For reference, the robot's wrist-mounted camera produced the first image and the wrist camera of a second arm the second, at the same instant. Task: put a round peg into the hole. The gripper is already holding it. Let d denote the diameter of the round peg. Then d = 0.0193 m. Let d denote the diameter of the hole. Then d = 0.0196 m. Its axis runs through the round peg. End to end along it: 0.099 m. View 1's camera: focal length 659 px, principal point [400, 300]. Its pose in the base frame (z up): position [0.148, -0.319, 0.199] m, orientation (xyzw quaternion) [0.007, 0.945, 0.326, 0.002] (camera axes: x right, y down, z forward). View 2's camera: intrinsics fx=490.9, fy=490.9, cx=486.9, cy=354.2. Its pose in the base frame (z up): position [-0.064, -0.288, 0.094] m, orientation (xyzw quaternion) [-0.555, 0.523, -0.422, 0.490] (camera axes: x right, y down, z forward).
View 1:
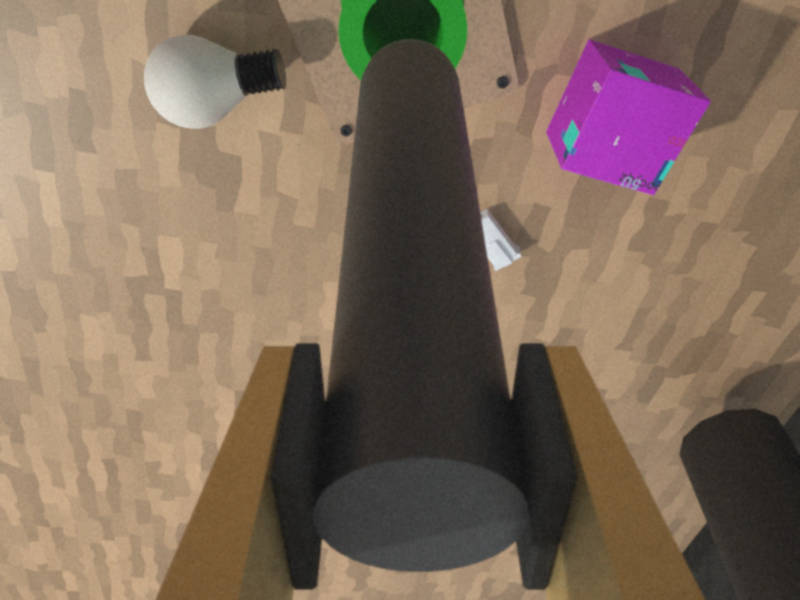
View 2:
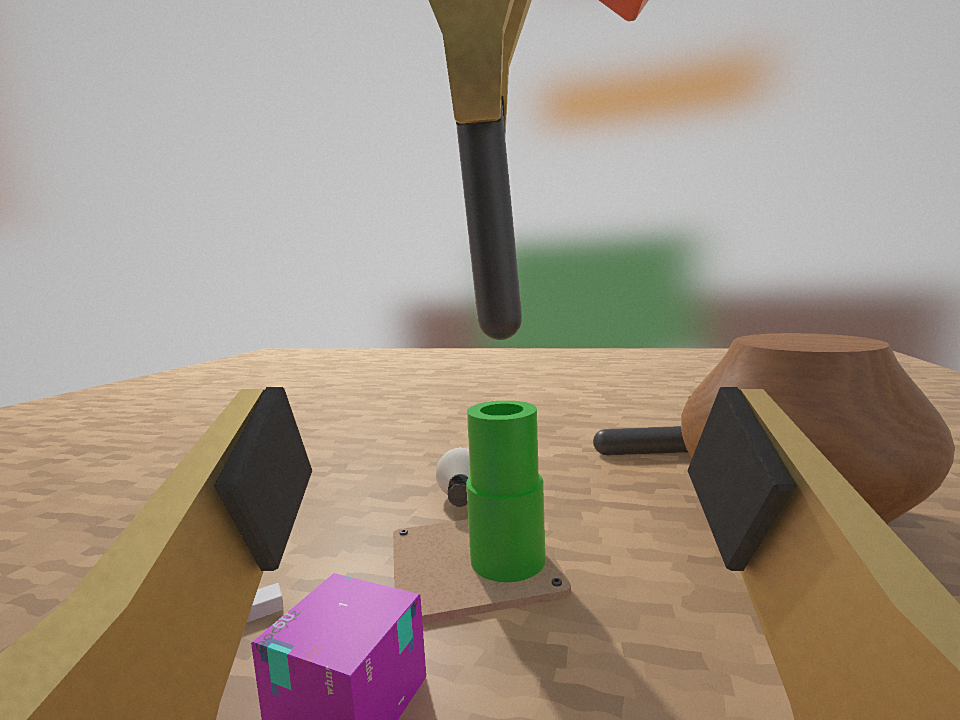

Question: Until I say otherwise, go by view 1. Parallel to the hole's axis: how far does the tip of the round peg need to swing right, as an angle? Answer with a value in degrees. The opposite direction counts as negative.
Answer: 0
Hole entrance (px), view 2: [501, 409]
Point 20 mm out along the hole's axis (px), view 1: [403, 61]
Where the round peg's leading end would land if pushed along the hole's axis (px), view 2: [504, 410]
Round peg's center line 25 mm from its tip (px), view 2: [496, 281]
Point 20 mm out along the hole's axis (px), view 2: [499, 365]
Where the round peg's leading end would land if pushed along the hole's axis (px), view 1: [407, 27]
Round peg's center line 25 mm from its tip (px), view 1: [410, 131]

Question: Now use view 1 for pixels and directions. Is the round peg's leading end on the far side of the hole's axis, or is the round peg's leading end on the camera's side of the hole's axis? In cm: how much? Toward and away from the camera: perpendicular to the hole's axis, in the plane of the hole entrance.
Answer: 0.14 cm to the camera's side
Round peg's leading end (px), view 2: [502, 339]

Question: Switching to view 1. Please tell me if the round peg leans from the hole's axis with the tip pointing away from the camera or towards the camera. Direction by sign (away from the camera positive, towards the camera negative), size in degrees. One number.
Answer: -3

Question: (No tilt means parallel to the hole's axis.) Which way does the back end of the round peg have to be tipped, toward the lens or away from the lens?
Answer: Toward the lens
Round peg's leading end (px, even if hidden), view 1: [409, 73]
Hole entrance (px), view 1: [402, 33]

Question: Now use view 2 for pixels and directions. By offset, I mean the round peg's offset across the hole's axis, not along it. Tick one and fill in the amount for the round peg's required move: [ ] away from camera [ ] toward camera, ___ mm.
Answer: Away from camera, 1.3 mm

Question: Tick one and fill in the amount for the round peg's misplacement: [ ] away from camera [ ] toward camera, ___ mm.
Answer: Toward camera, 1.3 mm
